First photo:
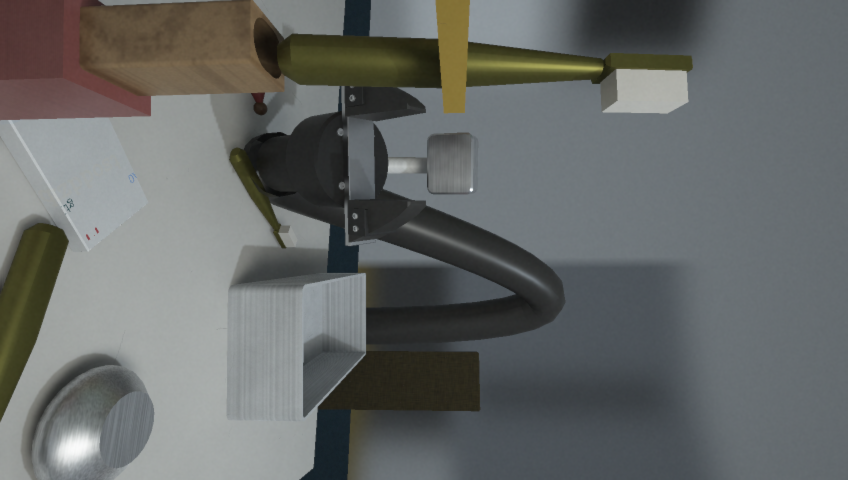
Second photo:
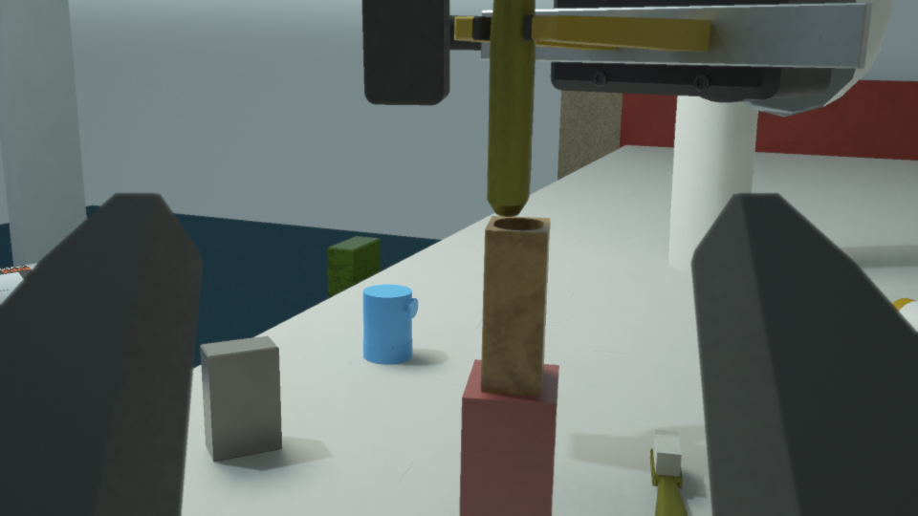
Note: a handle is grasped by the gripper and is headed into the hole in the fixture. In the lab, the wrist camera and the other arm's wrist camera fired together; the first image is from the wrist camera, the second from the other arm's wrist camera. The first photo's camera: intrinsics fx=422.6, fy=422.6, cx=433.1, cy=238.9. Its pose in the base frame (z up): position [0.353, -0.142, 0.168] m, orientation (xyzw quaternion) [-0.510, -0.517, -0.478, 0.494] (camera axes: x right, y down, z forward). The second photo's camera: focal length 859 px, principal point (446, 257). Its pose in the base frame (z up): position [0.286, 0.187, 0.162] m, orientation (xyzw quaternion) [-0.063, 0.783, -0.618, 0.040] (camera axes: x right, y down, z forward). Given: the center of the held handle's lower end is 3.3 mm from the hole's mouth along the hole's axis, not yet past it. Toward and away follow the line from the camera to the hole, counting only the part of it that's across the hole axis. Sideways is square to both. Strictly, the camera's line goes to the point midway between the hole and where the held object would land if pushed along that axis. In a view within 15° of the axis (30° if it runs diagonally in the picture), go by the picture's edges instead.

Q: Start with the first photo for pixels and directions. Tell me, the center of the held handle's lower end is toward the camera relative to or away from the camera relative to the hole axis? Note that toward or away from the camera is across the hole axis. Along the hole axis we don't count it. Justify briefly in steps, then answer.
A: The first photo: leading end at (281, 59), hole at (269, 49)
The second photo: leading end at (508, 210), hole at (518, 223)
Let g be the gap along the axis, d the offset away from the first photo's camera, and s the offset downward in the first photo
s ≈ 2.6 mm
In the first photo it looks 2.6 mm out along the axis: 0.93 g + 0.38 d = 2.6
In the second photo it looks 3.3 mm out along the axis: 0.98 g - 0.18 d - 0.07 s = 3.3
Solving: g = 3.3 mm, d = -1.3 mm
=> Toward

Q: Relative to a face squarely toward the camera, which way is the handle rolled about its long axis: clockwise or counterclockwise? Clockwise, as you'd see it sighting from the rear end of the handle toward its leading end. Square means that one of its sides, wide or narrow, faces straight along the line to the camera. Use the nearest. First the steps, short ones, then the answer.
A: Across its leading end, its midline runs from (281, 71) to (281, 48)
Square to the camera, that would run from (282, 72) to (279, 46)
So it's rolled about 26° clockwise
=> Clockwise

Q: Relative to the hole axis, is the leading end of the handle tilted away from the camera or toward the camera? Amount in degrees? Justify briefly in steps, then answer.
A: If it were straight, the handle would be seen about 69° from end-on
It's seen about 78° from end-on
Its rear end leans 78 - 69 = 9° away from the camera, so its leading end points toward the camera
=> Toward, 9°

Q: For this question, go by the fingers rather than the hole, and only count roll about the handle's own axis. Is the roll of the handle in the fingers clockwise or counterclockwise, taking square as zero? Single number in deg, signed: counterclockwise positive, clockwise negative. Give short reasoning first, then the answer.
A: Across its leading end, its midline runs from (281, 71) to (281, 48)
Square in the fingers, that would run from (279, 67) to (282, 52)
So it's rolled about 28° counterclockwise
=> 28

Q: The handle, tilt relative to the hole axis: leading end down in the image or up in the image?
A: Up
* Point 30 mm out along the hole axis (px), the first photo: (380, 45)
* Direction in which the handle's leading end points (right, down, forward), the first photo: [-0.99, 0.01, -0.11]
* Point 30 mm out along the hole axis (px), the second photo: (522, 107)
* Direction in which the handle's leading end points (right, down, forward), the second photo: [0.00, 0.92, 0.39]
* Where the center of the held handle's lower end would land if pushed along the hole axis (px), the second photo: (507, 223)
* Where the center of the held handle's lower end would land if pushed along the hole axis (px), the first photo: (269, 60)
